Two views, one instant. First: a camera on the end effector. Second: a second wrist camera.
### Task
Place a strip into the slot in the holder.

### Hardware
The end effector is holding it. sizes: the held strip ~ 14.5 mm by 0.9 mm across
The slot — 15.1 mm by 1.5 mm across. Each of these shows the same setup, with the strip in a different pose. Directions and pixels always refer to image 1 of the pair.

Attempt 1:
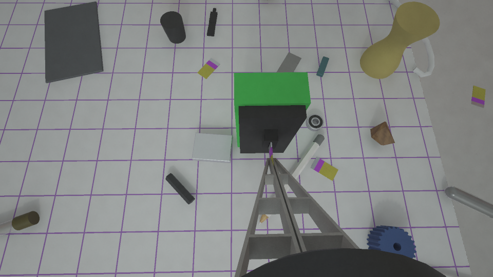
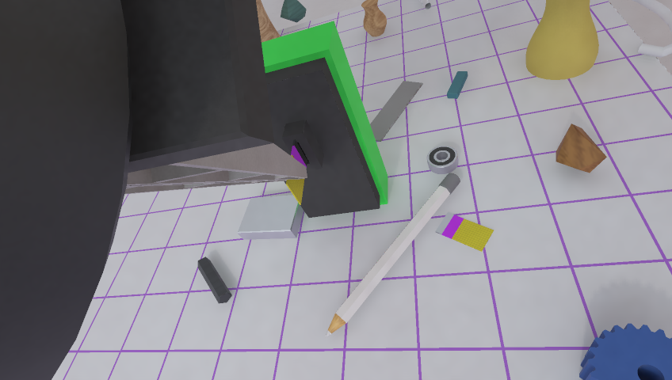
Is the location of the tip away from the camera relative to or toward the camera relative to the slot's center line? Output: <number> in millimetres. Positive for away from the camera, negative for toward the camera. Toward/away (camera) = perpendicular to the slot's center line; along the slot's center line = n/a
-2.4

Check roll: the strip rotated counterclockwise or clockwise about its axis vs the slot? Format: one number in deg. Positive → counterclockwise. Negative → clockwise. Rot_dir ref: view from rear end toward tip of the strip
0.0

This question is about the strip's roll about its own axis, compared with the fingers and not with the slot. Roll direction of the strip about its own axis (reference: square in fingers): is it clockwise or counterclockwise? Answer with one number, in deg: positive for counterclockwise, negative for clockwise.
0.0

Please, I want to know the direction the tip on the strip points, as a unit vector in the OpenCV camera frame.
[-0.06, -0.95, 0.30]

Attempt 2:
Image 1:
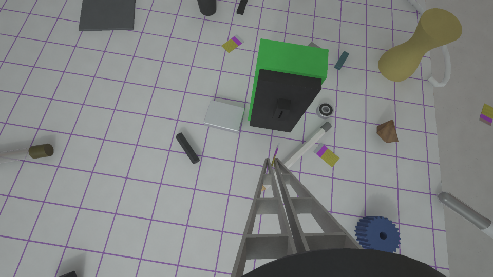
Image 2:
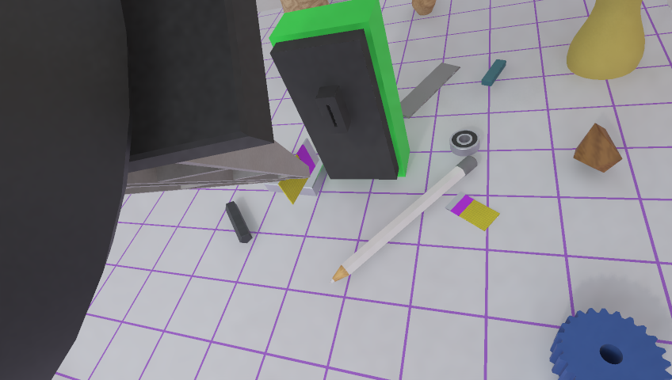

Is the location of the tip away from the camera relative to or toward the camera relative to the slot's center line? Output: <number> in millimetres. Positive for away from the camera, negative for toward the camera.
-5.6

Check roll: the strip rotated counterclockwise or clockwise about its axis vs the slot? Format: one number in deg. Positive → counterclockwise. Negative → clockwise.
2.2

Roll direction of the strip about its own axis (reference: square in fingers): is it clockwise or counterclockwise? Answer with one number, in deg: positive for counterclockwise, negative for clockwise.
0.1

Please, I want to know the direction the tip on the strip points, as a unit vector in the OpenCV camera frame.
[0.33, -0.90, 0.28]

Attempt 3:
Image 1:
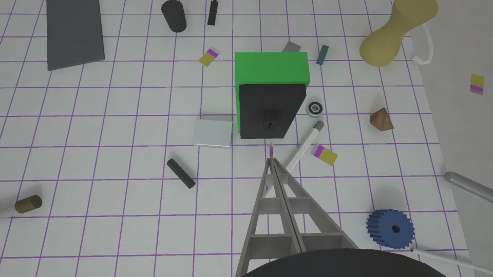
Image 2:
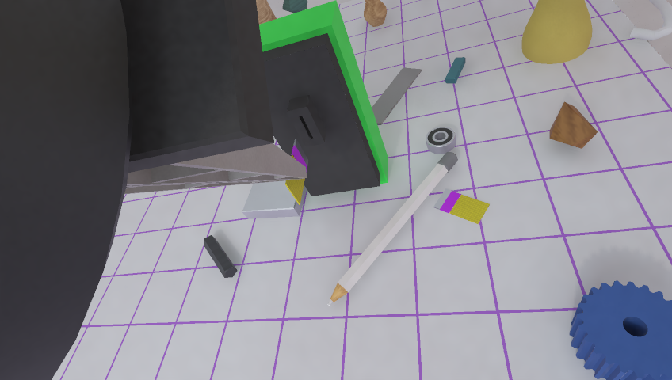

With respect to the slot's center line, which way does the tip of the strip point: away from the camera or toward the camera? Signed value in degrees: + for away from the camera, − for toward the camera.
0.0

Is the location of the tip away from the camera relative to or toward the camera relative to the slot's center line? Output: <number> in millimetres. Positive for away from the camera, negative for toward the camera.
0.0

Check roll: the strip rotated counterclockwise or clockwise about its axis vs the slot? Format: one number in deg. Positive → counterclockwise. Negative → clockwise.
0.0

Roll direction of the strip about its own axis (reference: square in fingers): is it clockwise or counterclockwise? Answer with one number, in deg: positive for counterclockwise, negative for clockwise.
0.0

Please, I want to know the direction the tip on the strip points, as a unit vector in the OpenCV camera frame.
[-0.02, -0.95, 0.30]

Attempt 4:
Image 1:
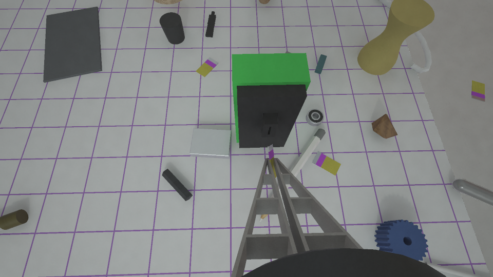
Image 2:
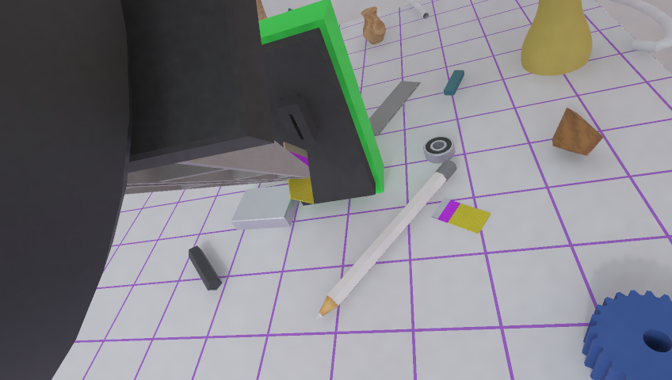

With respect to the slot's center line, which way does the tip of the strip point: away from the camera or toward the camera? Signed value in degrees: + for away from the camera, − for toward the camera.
-26.5

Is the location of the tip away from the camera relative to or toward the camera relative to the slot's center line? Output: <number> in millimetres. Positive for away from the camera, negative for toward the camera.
3.0

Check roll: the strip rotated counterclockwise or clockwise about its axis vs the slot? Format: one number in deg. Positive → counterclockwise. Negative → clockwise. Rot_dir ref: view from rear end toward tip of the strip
20.5

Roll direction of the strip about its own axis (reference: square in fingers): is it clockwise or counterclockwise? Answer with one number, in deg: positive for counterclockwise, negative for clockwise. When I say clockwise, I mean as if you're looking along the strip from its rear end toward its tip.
18.8

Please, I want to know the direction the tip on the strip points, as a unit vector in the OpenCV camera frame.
[-0.14, -0.99, -0.07]

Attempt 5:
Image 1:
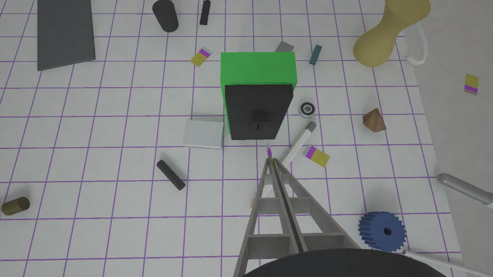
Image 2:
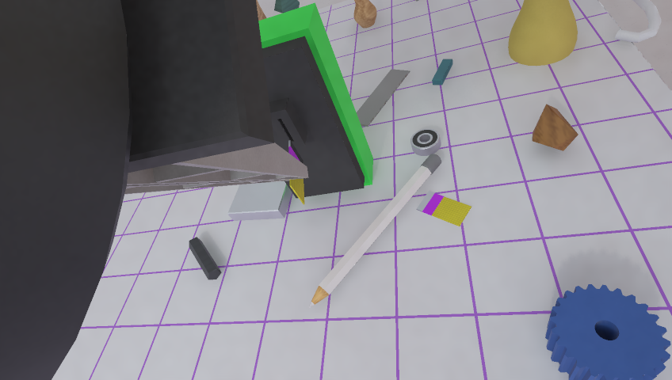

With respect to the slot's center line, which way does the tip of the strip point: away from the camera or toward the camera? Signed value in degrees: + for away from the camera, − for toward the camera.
-4.2

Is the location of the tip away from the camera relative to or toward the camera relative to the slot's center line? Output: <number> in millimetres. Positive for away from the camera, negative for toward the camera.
2.4

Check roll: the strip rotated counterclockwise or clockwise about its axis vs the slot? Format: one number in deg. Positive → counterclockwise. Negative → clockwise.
0.0

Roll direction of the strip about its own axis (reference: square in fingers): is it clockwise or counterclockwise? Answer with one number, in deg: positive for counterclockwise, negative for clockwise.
-0.3

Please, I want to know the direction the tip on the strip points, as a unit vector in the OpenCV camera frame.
[-0.18, -0.95, 0.24]
